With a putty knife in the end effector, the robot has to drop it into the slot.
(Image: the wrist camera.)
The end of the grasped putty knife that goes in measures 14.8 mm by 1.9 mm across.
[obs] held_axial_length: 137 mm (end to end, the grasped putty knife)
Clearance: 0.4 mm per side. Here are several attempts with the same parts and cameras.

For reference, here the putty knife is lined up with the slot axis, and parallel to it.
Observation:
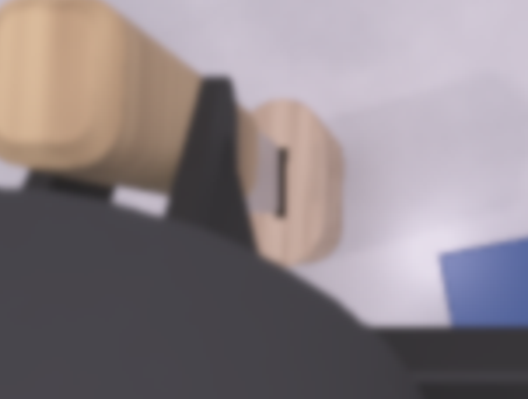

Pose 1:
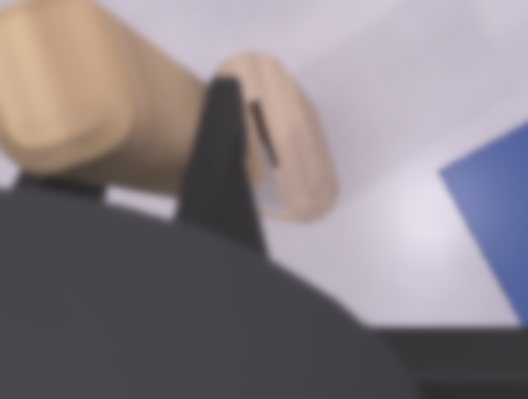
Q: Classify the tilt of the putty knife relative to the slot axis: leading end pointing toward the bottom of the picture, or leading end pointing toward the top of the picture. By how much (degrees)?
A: 0°
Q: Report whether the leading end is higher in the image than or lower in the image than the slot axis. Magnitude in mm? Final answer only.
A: lower, 10 mm
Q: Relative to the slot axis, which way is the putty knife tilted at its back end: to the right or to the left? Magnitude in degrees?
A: 0°
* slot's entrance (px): (263, 134)
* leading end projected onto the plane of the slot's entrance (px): (277, 181)

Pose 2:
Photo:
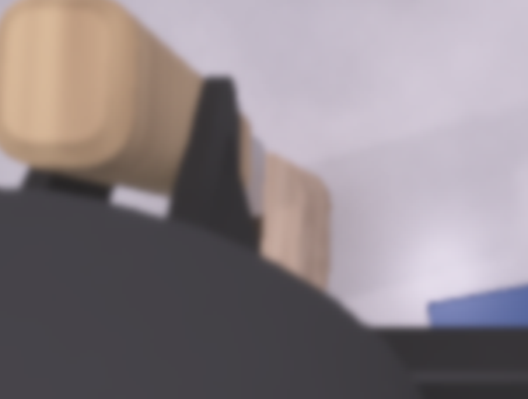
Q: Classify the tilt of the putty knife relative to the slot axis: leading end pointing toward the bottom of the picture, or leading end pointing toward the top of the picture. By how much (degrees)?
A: 0°
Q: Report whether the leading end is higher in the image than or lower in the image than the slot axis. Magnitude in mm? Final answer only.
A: higher, 12 mm
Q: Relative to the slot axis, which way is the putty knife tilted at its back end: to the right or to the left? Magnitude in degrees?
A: right, 3°
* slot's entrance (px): (256, 237)
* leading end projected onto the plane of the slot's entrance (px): (265, 182)

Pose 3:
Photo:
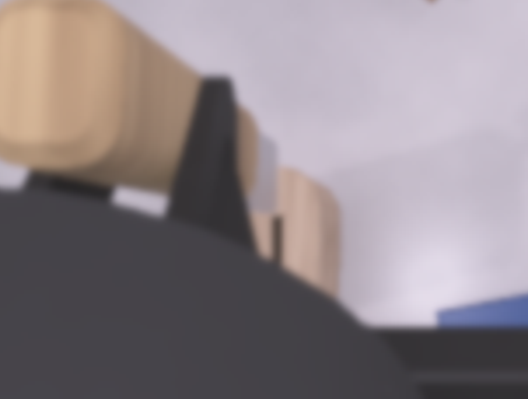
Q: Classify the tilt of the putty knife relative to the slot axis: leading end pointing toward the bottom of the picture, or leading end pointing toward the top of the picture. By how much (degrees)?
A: 0°
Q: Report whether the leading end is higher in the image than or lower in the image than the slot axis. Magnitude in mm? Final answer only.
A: higher, 15 mm
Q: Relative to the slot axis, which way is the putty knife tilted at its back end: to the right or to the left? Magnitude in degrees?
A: 0°
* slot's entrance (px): (277, 251)
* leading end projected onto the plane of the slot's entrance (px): (281, 182)
